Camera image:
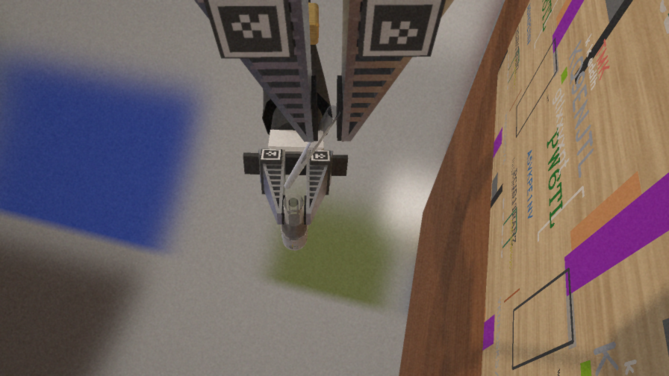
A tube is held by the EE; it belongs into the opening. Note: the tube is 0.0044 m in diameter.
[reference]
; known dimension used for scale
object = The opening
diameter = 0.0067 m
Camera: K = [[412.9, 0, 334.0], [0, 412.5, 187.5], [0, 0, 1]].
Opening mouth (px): (293, 202)
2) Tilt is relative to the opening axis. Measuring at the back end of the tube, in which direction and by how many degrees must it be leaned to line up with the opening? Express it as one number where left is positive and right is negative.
+7°
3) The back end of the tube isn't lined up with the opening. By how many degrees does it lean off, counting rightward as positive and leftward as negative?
+7°
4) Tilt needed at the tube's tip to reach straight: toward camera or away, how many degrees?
Toward, 14°
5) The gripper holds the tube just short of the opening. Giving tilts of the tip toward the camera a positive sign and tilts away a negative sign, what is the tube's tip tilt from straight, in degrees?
-14°
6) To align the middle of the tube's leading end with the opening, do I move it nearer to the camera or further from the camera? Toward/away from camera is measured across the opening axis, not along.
Nearer
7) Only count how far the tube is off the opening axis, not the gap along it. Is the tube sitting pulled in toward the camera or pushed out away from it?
Pushed out away from the camera, 9.7 mm.
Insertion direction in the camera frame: [-0.08, 0.39, 0.92]
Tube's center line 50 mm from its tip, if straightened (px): (285, 150)
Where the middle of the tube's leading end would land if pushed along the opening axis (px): (287, 189)
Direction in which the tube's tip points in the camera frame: [-0.21, 0.16, 0.97]
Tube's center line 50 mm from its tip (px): (296, 171)
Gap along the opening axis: 5.9 mm
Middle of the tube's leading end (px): (287, 185)
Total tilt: 15°
